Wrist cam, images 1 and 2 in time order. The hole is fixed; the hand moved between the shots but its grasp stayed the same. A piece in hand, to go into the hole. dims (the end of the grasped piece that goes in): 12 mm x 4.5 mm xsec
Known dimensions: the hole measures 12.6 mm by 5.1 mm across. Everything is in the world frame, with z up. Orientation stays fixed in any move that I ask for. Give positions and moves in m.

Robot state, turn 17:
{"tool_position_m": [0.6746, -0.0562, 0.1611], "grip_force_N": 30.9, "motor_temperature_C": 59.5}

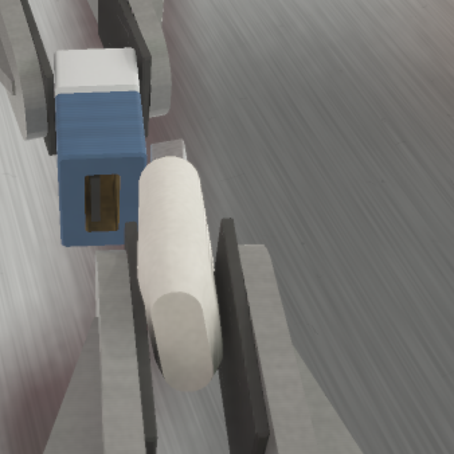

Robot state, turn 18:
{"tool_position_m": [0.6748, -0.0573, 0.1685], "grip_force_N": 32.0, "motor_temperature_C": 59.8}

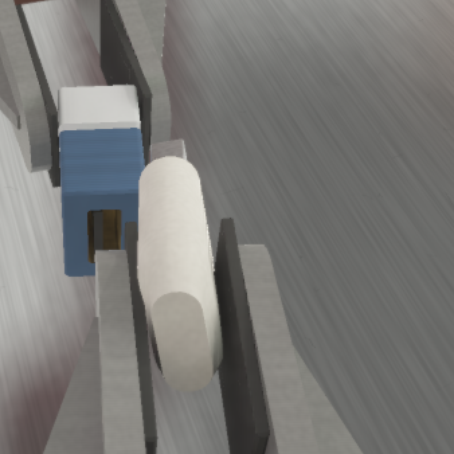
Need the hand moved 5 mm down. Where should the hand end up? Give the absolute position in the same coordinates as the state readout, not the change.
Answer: [0.6748, -0.0573, 0.1635]
